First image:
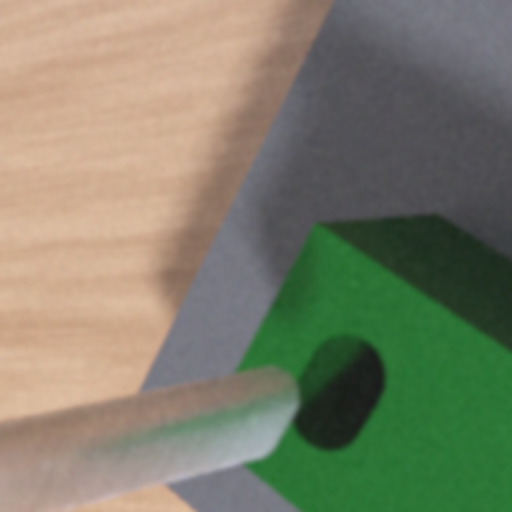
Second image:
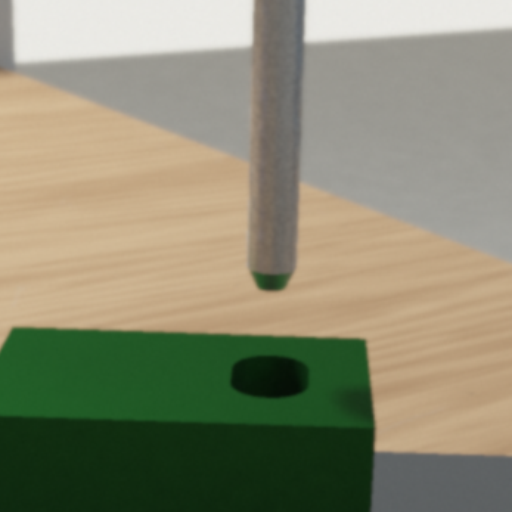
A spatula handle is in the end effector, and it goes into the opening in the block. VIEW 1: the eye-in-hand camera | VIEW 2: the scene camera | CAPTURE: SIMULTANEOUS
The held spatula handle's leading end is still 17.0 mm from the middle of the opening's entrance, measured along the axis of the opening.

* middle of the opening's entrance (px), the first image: (336, 393)
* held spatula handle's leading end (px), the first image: (278, 409)
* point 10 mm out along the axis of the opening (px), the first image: (302, 401)
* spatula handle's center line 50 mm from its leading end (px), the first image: (62, 460)
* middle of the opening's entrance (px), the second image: (270, 376)
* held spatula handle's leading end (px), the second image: (271, 283)
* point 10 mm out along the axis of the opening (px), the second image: (271, 322)
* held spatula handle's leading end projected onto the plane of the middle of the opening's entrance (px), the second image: (268, 375)
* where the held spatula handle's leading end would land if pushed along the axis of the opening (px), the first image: (336, 395)
